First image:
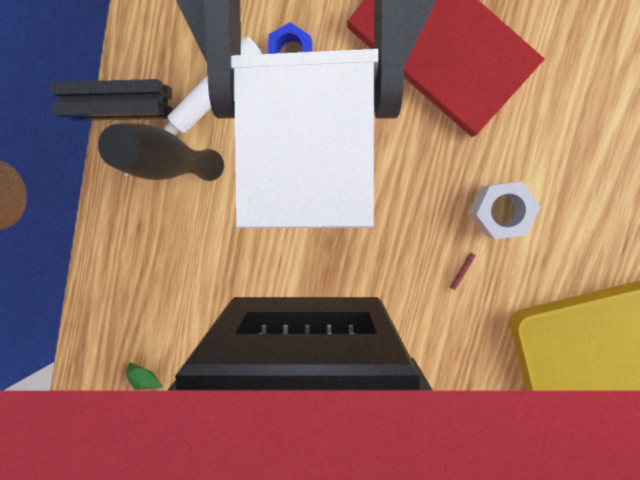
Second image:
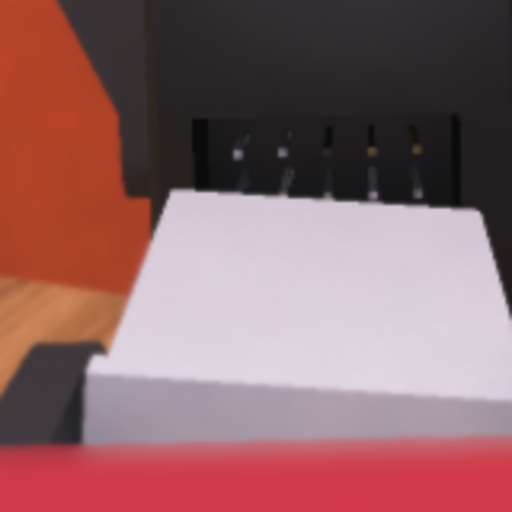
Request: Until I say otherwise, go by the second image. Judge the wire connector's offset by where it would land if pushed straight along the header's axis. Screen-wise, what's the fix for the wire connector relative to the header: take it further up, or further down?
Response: Take it further up on the screen.
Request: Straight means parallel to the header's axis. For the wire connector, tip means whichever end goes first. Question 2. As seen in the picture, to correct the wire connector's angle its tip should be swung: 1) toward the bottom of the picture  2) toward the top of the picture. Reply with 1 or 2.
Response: 1
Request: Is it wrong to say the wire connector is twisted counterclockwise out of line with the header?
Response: Yes
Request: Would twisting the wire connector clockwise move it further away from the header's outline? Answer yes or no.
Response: Yes
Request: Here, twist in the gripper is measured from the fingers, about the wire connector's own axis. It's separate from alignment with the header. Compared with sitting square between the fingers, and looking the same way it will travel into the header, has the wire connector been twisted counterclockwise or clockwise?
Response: clockwise
